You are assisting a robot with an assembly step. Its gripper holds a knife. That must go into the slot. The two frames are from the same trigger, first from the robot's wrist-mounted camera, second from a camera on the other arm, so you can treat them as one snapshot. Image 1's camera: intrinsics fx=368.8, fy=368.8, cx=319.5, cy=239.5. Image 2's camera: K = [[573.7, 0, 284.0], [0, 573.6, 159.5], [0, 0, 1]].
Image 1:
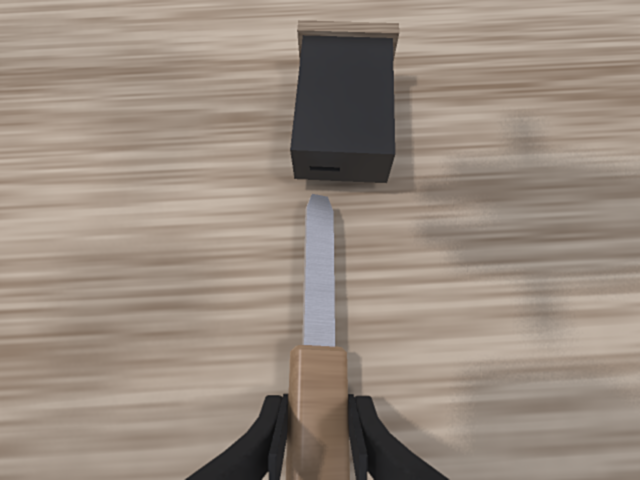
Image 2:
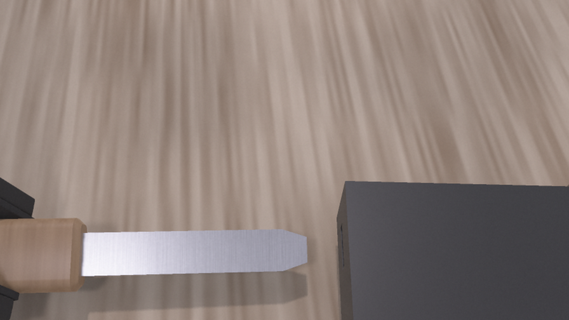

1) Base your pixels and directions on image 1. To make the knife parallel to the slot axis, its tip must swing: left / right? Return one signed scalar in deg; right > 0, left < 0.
3.2
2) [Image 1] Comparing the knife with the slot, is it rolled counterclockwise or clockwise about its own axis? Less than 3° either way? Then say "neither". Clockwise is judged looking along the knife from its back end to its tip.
clockwise
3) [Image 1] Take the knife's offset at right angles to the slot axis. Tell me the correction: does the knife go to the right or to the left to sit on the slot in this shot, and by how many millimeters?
To the right, 2 millimeters
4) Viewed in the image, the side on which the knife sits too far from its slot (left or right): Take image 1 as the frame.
Left
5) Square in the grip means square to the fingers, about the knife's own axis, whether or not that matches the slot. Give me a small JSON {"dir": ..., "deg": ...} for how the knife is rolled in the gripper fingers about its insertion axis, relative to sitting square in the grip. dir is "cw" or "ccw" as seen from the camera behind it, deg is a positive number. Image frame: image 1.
{"dir": "cw", "deg": 20.1}
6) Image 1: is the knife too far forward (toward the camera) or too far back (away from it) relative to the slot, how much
too far back, 7 mm
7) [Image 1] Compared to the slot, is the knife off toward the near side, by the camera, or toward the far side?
Toward the far side, 7 mm.
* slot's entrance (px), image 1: [324, 168]
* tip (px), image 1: [319, 195]
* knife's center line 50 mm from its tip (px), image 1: [319, 296]
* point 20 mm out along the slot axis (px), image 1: [322, 206]
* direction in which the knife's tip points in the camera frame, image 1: [0.00, -0.91, 0.40]
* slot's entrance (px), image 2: [342, 246]
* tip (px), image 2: [306, 249]
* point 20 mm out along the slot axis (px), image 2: [278, 244]
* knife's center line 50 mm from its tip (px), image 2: [149, 253]
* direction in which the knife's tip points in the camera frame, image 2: [1.00, -0.01, 0.07]
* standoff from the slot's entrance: 11 mm
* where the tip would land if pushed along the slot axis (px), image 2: [339, 250]
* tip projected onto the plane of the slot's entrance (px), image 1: [320, 177]
